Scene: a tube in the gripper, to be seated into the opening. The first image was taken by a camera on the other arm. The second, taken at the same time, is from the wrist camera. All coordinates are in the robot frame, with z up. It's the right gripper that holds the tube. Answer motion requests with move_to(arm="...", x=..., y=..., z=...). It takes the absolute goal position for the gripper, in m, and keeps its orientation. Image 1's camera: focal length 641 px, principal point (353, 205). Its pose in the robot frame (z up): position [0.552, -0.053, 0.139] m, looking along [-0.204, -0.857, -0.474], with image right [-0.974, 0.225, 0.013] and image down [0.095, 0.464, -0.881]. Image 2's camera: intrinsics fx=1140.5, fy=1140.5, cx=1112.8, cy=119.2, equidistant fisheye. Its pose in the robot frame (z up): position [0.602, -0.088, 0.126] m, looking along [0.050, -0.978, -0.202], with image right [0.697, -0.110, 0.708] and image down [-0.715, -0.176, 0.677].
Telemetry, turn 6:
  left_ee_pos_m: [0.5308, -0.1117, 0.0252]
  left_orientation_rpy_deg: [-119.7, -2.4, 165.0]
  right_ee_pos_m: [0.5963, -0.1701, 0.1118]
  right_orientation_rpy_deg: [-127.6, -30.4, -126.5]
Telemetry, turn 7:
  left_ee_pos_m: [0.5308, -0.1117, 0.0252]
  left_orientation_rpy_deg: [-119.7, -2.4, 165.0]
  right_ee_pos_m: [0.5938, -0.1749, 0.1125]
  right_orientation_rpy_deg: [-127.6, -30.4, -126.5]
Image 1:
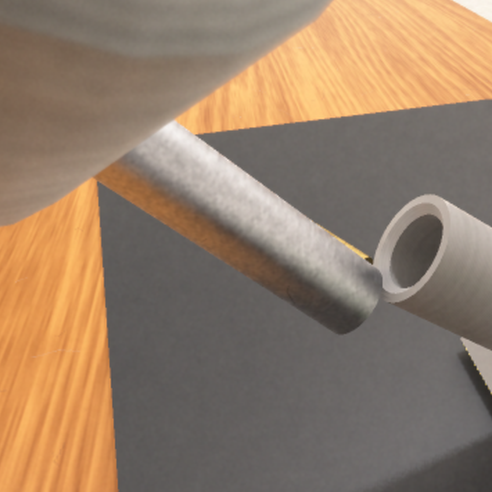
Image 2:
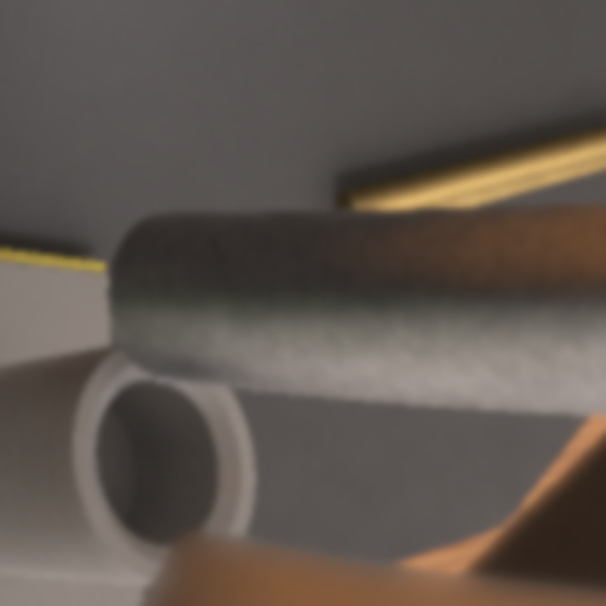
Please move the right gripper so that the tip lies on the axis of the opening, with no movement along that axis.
move_to(arm="right", x=0.5839, y=-0.1750, z=0.1267)
